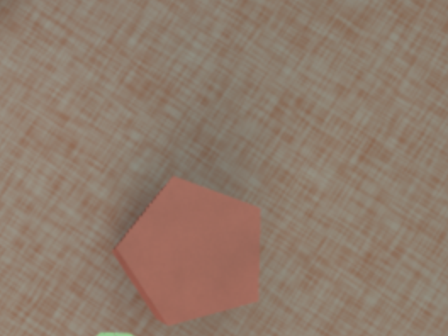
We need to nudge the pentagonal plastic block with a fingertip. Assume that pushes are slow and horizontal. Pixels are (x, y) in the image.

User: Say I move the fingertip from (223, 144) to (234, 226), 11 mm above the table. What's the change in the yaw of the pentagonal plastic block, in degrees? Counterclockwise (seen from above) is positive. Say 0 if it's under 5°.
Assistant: -22
